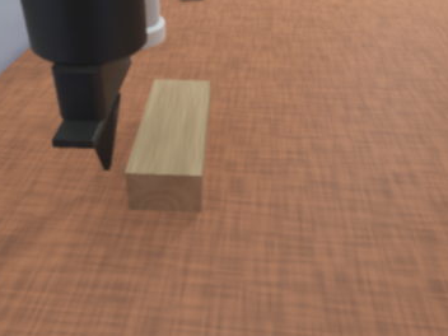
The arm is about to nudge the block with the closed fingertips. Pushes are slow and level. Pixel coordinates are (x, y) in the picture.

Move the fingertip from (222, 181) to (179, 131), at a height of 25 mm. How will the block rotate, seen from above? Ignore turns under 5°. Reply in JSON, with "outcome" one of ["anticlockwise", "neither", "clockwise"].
{"outcome": "clockwise"}
